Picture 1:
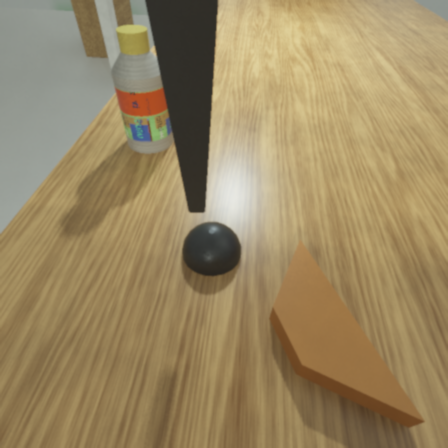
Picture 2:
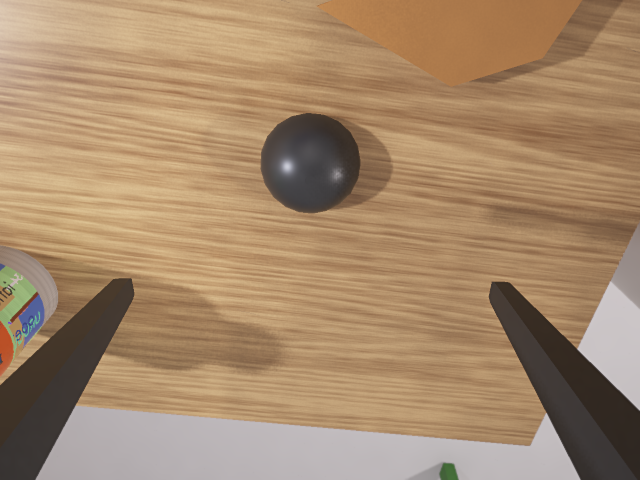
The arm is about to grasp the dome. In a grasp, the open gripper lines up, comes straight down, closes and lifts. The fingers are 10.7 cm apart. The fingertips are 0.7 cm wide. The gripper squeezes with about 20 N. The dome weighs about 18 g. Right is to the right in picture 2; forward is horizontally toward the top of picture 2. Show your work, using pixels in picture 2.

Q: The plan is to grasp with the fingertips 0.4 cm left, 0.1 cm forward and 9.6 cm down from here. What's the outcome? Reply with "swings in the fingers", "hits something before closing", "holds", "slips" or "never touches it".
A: Open fingertips: (192, 174) and (415, 177)
Their height above the table: 0.6 cm
Way in: clear.
The fingers overlap it by 1.8 cm from their tips.
Width at the pads: 4.6 cm
Once gripped, the pads press on it about 15° from head-on.
Weight: about 18 g
Center of mass: (310, 169), 0.4 cm horizontally from the middle of where it's gripped
The pads can hold that.
Answer: holds
